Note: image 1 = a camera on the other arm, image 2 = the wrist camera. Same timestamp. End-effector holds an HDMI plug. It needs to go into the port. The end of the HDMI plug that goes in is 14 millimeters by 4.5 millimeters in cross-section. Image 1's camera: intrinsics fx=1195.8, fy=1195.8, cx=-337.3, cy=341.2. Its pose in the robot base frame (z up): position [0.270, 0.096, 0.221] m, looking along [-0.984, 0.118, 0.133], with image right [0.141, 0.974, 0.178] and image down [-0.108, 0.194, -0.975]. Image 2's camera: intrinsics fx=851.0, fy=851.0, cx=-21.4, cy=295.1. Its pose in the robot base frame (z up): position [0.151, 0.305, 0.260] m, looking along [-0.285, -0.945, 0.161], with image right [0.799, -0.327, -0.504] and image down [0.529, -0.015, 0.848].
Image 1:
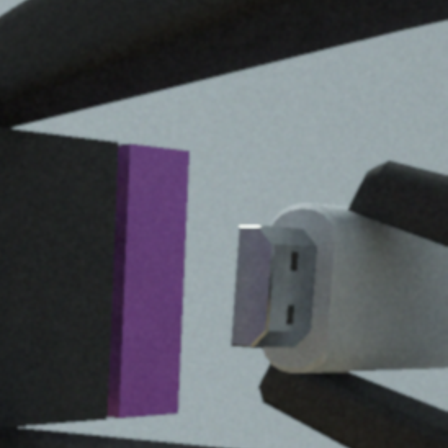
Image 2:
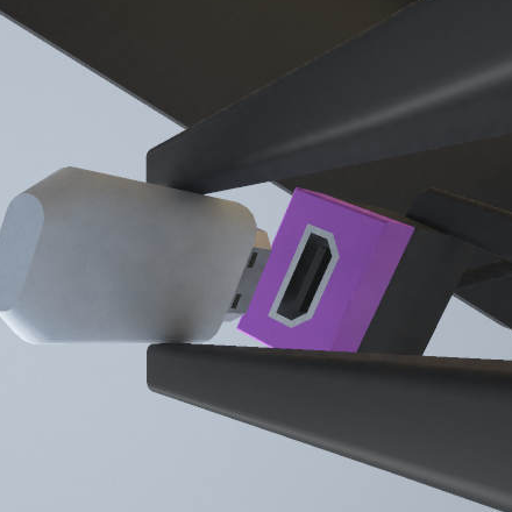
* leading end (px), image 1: [251, 286]
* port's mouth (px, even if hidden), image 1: [113, 281]
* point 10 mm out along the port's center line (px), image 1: [170, 283]
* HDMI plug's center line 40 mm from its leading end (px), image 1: [429, 292]
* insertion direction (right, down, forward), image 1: [-0.83, 0.01, -0.56]
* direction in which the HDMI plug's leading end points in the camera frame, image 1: [-0.85, 0.00, -0.53]
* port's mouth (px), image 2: [306, 279]
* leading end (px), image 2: [246, 276]
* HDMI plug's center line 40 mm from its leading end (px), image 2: [64, 258]
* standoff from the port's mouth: 22 mm
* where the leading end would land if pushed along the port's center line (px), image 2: [319, 283]
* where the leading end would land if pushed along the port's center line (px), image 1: [133, 284]
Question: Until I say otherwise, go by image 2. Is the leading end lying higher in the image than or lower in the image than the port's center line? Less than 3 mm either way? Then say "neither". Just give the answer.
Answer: neither
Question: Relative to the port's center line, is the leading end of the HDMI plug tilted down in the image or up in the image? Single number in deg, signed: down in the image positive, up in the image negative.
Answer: 0.0
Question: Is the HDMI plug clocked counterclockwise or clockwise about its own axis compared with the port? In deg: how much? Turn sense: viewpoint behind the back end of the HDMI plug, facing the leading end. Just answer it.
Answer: counterclockwise, 1.2 degrees
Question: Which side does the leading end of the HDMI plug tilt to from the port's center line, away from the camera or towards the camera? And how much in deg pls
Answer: away, 1.9 degrees
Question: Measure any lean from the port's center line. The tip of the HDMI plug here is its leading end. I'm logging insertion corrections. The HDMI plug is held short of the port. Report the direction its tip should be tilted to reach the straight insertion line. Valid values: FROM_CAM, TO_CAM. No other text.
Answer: TO_CAM
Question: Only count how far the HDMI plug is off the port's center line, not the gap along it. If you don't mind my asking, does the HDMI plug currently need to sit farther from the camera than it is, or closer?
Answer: farther
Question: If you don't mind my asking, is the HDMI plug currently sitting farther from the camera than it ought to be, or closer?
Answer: closer
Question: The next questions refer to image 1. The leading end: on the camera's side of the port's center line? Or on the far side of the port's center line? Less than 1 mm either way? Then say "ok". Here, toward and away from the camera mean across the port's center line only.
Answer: camera's side
